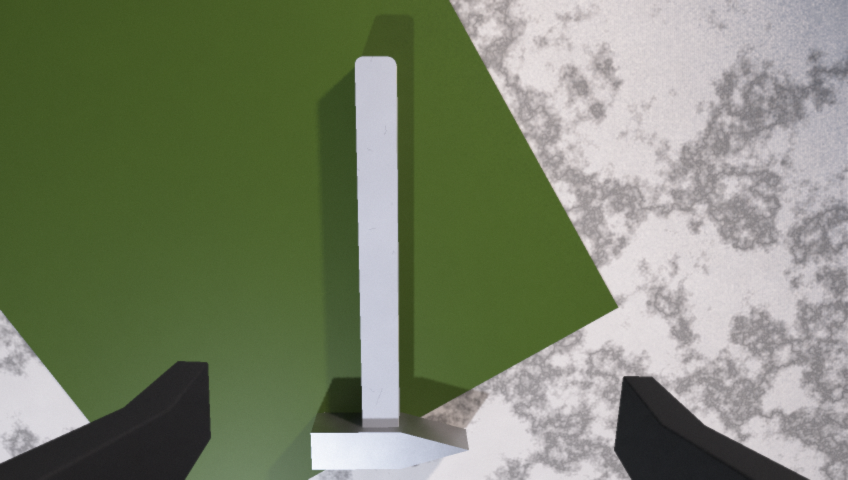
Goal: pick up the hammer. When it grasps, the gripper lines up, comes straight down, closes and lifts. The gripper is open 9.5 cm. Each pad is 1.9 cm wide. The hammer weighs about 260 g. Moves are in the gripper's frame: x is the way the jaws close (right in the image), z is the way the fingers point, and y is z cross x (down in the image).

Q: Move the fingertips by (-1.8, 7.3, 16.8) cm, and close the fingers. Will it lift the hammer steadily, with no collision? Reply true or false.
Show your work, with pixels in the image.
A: Open fingertips: (286, 374) and (464, 380)
Their height above the table: 0.7 cm
Way in: clear.
The fingers overlap it by 0.9 cm from their tips.
Width at the pads: 1.9 cm
Once gripped, the pads press on it head-on.
Weight: about 260 g
Center of mass: (376, 416), 2.1 cm horizontally from the middle of where it's gripped
The pads can hold that.
Answer: true
